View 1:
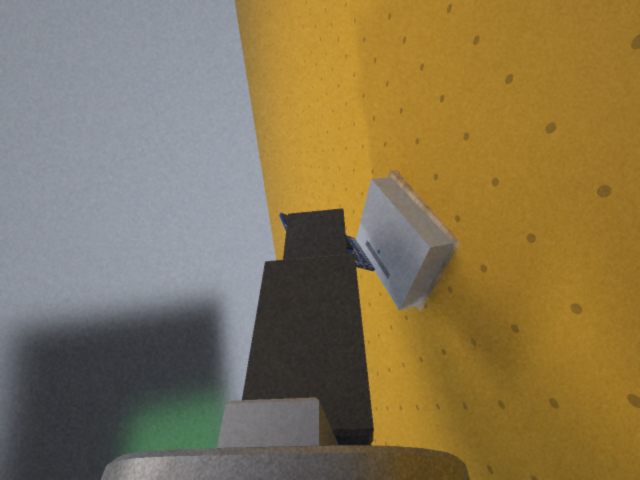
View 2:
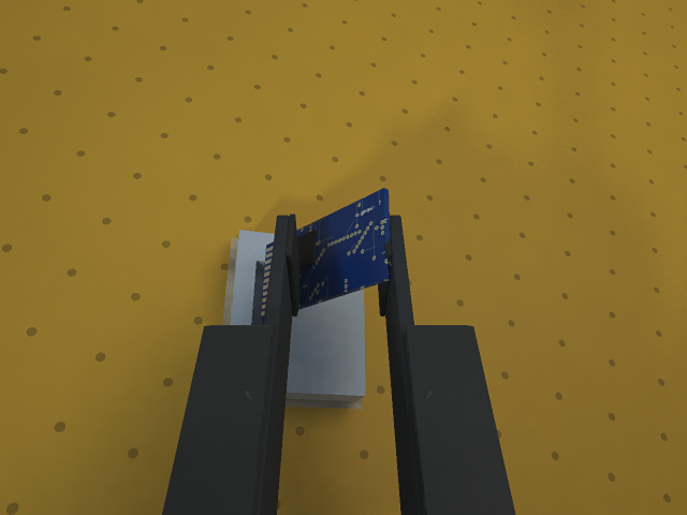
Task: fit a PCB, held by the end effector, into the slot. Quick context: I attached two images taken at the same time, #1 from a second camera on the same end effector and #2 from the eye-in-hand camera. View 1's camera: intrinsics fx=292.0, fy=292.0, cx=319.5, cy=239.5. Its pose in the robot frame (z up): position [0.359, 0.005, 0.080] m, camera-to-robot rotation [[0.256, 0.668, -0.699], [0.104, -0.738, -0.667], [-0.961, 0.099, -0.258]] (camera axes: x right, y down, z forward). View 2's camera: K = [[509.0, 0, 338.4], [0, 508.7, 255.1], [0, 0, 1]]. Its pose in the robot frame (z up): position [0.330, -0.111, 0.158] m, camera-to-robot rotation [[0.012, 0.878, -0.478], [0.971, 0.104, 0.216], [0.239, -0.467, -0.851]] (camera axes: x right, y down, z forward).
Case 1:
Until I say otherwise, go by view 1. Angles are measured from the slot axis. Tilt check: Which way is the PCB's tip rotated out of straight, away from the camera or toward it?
The tip is rotated 25° away from the camera.
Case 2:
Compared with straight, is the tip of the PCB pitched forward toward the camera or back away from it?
The tip is pitched back away from the camera.
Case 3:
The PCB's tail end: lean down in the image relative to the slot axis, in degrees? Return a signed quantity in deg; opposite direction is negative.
-18
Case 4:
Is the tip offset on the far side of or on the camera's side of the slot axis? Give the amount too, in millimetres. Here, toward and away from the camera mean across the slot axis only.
1.8 mm to the far side
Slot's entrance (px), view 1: (376, 258)
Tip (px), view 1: (363, 254)
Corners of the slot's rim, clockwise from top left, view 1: (366, 239), (390, 274), (387, 279), (365, 244)
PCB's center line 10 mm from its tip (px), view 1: (350, 250)
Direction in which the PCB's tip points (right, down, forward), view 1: [0.75, 0.23, 0.61]
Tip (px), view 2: (265, 281)
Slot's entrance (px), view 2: (259, 299)
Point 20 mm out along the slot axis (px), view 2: (267, 276)
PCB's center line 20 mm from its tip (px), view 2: (309, 264)
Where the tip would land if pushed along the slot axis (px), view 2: (263, 288)
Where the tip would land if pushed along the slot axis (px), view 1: (373, 252)
